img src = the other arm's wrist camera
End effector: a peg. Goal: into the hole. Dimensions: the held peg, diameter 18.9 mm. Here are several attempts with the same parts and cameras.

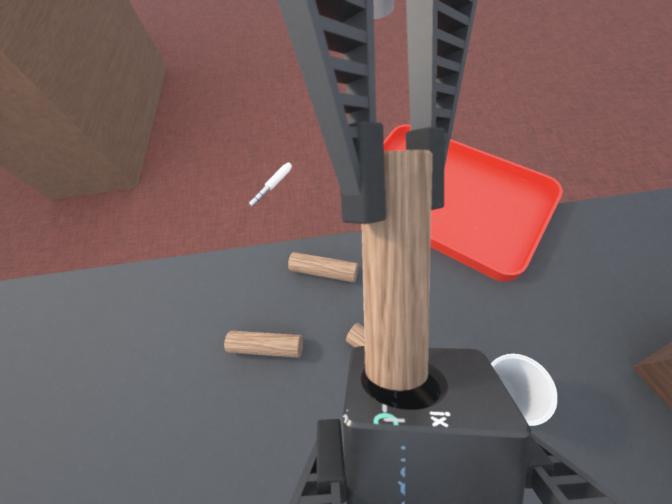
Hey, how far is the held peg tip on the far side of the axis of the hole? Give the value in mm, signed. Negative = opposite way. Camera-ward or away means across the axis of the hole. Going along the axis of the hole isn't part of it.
1.5
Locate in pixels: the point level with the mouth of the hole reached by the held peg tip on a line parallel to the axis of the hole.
(396, 376)
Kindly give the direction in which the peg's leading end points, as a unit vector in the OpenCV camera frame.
[0.04, 0.98, 0.21]

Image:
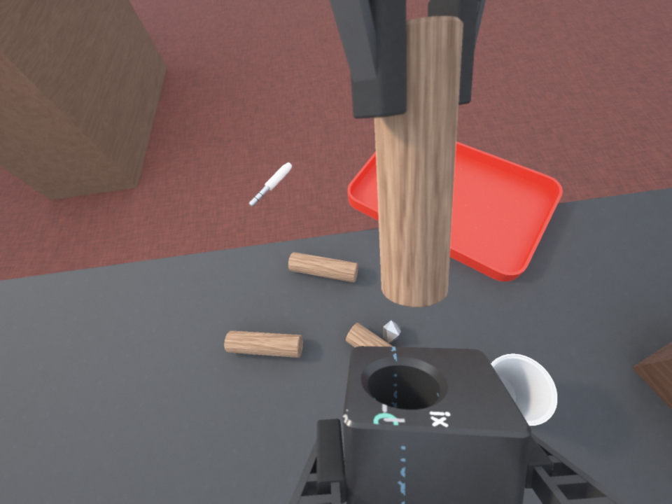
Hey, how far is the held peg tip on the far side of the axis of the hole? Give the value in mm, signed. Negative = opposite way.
4.1
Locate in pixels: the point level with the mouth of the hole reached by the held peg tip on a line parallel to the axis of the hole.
(412, 372)
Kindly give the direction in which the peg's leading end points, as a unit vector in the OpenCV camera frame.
[0.10, 0.91, 0.41]

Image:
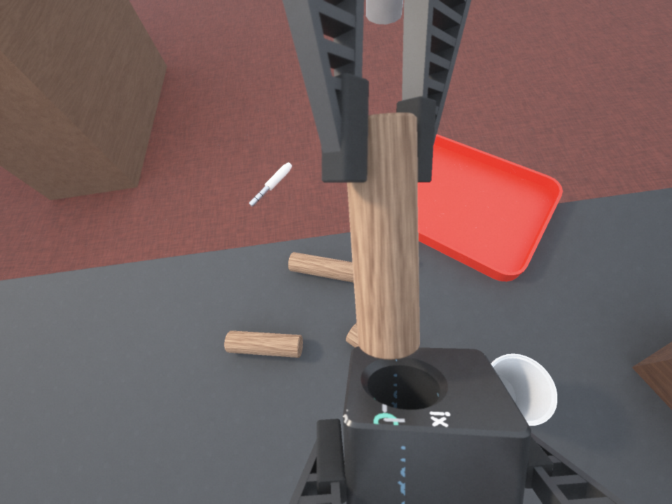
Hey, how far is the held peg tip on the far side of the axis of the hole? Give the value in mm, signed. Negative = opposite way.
3.5
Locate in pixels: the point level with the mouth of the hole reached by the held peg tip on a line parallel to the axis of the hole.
(388, 371)
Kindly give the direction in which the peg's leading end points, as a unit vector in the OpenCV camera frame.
[0.08, 0.96, 0.25]
